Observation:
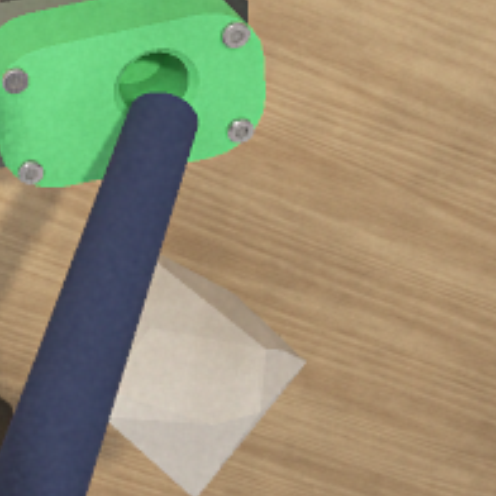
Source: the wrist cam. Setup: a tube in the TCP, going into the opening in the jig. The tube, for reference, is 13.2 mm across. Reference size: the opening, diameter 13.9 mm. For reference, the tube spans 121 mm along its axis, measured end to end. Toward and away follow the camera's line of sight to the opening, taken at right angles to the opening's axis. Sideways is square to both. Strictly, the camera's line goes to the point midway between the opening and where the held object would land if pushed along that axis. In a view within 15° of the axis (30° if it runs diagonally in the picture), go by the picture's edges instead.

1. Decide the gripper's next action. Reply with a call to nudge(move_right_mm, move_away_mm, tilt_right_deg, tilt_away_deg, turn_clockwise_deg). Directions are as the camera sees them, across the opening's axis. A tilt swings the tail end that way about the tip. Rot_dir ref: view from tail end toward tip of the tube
nudge(2.2, -2.9, 31, 2, 0)

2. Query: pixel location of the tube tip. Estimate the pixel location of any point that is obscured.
(163, 118)

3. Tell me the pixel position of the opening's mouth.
(156, 87)

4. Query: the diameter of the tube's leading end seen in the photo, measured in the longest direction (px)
71 px

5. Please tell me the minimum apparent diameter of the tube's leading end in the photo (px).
50 px

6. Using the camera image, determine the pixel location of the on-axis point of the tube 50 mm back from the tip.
(95, 317)

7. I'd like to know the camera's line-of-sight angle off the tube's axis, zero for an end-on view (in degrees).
42.9°

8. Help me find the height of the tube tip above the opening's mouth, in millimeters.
6.3 mm

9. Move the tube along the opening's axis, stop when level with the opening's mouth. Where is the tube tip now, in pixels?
(153, 103)

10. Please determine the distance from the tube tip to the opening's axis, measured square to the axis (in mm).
3.6 mm
